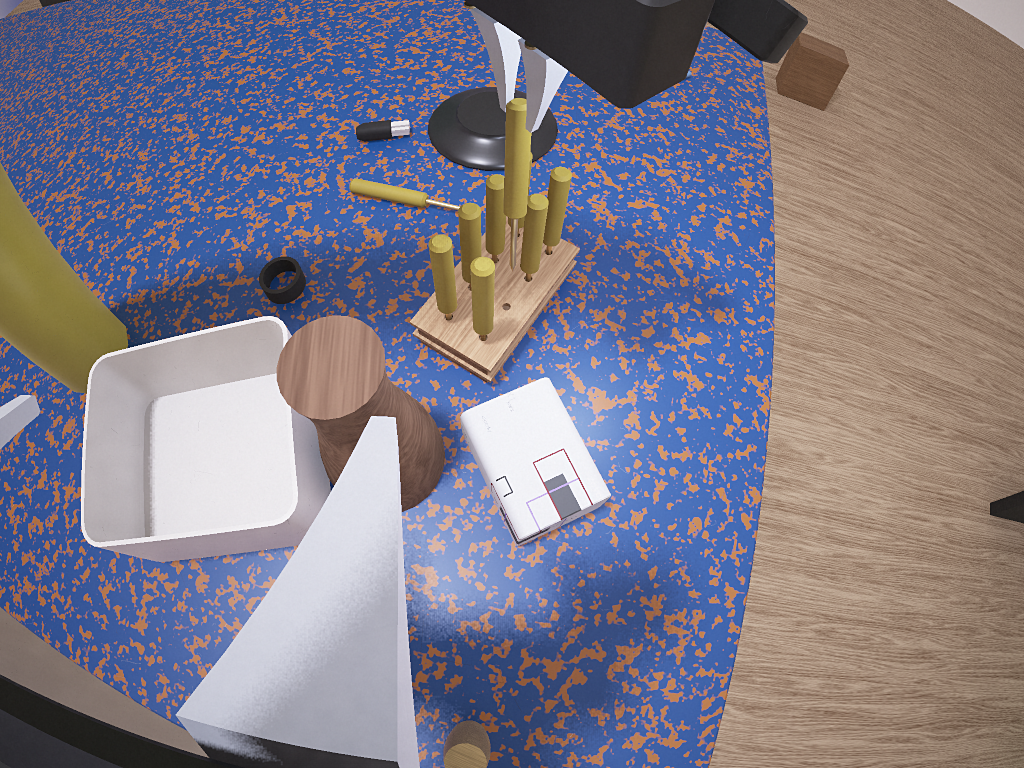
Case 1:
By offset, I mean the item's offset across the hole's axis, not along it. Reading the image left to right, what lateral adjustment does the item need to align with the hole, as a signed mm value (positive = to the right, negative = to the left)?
-2.1 mm
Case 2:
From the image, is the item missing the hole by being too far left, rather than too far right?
No
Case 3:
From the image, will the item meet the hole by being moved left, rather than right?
Yes
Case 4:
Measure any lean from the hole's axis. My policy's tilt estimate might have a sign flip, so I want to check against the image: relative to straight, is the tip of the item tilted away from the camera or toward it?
The tip is tilted toward the camera.
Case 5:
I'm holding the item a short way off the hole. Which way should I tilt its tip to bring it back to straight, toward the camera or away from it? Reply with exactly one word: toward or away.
away
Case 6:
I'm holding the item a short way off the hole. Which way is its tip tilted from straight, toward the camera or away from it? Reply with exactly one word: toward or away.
toward
